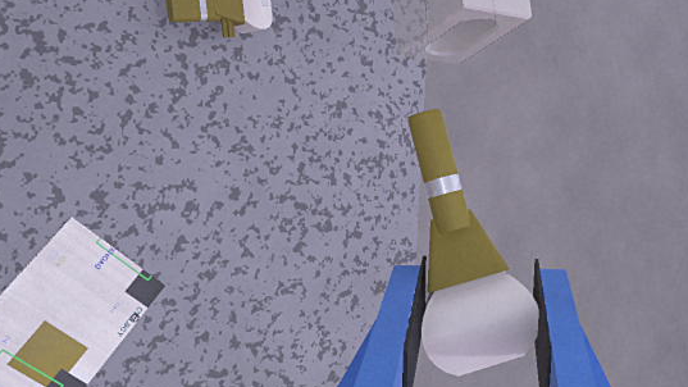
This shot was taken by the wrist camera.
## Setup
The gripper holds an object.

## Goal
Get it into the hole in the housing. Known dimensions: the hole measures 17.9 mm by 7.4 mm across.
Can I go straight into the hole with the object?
Not yet. Swing the object's tail end 10.1° left and 8.7° toward the camera, pivoting on its tip. Turn it 31.3° clockwise, as seen from its tail end. Move the object 8.6 mm right and 12.0 mm toward the camera. Then guide it straight in.

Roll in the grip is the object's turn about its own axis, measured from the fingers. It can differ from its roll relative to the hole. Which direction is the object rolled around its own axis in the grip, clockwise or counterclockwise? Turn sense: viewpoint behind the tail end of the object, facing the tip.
clockwise

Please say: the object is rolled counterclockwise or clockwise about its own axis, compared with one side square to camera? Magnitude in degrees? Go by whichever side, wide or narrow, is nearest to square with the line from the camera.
clockwise, 1.1°

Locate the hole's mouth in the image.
(461,38)

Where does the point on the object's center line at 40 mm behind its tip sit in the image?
(476,314)

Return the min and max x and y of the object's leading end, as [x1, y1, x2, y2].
[407, 108, 440, 124]

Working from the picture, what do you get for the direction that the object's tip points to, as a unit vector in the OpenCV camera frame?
[-0.27, -0.96, 0.12]

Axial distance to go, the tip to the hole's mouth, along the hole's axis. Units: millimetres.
11.5 mm

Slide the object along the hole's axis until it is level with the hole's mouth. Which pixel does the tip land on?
(420,63)

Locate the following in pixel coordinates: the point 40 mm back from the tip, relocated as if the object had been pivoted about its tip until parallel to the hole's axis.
(439,323)
